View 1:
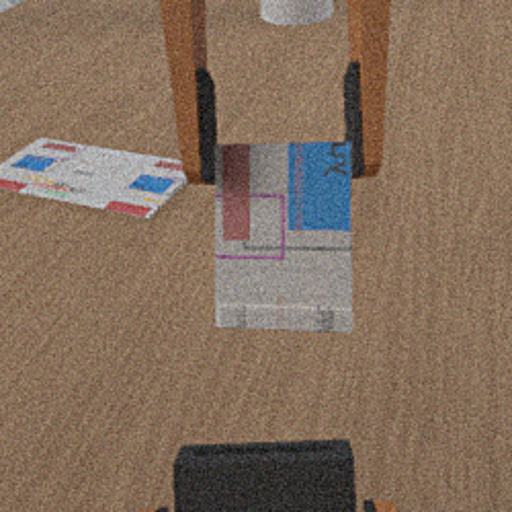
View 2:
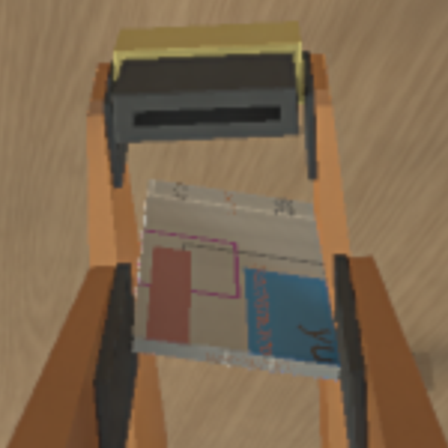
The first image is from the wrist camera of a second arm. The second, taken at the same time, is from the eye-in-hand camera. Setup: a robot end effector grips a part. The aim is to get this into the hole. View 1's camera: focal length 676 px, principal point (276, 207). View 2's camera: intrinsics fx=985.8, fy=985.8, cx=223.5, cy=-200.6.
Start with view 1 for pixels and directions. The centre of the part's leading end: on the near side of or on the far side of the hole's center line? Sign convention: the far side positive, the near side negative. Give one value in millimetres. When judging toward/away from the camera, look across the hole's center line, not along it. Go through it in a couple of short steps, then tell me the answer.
View 1: leading end at (282, 329), hole at (264, 450)
View 2: leading end at (229, 196), hole at (206, 116)
Let g be the gap along the axis, d the offset away from view 1's camera, and s the offset to the right in view 1
s ≈ 4.1 mm
In view 1 it looks 19.4 mm out along the axis: 0.94 g + 0.34 d - 0.01 s = 19.4
In view 2 it looks 10.8 mm out along the axis: 0.47 g - 0.87 d - 0.14 s = 10.8
Solving: g = 21.3 mm, d = -1.6 mm
Answer: -1.6

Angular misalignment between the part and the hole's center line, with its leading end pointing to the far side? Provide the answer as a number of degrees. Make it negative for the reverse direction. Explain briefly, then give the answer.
If it were straight, the part would be seen about 79° from end-on
It's seen about 79° from end-on
Its tail end leans 79 - 79 = 0°
Answer: 0

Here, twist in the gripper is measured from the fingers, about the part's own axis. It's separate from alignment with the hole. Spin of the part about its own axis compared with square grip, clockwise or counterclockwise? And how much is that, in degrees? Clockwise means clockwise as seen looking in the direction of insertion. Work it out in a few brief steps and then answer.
Across its leading end, its midline runs from (216, 326) to (351, 332)
Square in the fingers, that would run from (213, 329) to (352, 329)
So it's rolled about 13° clockwise
Answer: 13° clockwise

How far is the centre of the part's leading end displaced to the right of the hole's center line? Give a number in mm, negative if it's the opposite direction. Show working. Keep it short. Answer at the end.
Leading end at (282, 329), hole at (264, 450)
Gap along the axis ≈ 21.3 mm
Pushed straight in, it lands at (287, 452)
Its miss has a component of 23.7 px right
Scale that way ≈ 5.74 px/mm
Offset = 23.7 / 5.74 = 4.1 mm
Answer: 4.1

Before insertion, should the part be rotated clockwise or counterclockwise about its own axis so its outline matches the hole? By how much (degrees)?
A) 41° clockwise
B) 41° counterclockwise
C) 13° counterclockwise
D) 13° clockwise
C

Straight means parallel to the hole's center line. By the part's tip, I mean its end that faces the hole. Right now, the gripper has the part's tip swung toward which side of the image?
Left

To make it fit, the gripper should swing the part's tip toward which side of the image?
Right
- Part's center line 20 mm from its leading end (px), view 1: (282, 213)
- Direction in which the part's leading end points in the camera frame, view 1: [0.00, 1.00, 0.01]
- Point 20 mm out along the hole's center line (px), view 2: (200, 184)
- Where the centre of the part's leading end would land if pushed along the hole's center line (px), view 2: (231, 123)
